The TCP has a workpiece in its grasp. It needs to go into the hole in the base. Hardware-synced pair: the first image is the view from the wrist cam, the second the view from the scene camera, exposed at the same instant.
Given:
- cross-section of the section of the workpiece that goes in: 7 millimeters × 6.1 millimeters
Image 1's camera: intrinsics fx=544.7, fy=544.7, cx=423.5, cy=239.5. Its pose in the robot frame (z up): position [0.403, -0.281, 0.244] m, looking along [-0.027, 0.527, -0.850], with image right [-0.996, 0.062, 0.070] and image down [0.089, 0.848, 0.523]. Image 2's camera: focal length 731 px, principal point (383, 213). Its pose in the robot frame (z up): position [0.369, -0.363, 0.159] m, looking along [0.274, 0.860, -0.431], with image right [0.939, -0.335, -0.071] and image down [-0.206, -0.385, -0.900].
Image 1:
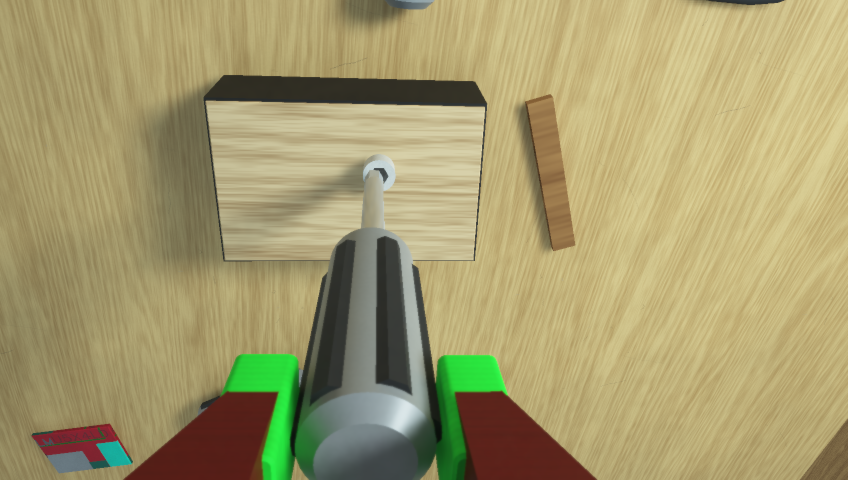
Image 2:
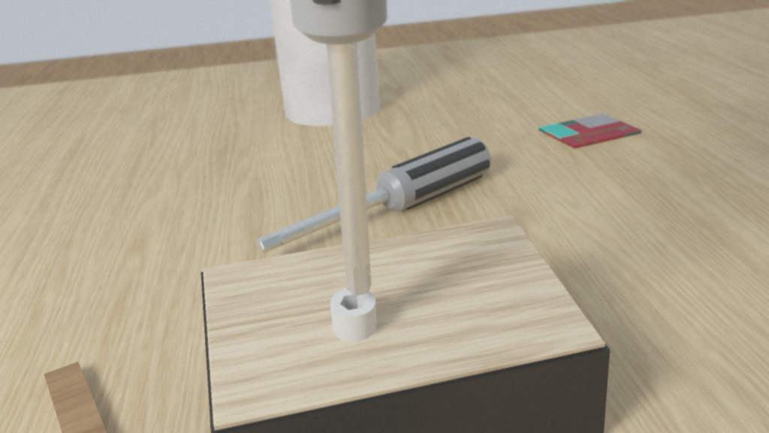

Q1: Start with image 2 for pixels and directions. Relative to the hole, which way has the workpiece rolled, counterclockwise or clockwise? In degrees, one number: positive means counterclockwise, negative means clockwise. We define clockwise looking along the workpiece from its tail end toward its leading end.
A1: -1.4

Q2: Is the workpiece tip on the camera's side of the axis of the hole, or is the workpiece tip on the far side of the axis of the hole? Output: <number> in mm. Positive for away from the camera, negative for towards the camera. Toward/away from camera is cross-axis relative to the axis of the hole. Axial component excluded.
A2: -0.5

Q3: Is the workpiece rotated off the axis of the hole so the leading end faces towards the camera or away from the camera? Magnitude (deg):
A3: 0.0°

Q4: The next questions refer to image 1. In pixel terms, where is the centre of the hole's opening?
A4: (379, 176)

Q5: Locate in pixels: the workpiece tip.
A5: (374, 177)

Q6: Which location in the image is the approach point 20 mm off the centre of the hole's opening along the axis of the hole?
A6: (379, 192)

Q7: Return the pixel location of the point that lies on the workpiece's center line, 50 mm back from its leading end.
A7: (372, 226)

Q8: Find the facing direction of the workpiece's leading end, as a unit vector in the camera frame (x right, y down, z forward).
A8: [-0.08, -0.40, 0.91]

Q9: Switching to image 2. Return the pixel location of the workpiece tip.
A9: (359, 289)

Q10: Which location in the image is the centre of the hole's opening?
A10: (352, 301)

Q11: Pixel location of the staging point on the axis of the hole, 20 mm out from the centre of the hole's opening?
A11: (348, 244)

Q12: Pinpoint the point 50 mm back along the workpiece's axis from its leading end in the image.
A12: (347, 128)

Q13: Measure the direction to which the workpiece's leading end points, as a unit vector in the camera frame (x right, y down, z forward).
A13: [0.04, 0.83, 0.55]

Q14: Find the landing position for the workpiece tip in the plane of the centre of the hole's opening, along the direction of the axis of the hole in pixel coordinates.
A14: (360, 302)

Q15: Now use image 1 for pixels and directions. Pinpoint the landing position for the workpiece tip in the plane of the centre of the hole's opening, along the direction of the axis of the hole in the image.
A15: (374, 173)

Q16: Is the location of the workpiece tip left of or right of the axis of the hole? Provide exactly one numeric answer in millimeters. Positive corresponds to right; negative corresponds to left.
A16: -2.0

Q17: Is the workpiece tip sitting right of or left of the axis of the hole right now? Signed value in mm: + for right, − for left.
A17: -2.0

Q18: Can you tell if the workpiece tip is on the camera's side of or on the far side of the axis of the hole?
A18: camera's side

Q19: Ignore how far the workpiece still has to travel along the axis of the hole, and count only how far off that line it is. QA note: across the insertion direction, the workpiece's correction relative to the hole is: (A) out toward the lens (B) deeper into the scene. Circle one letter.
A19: B
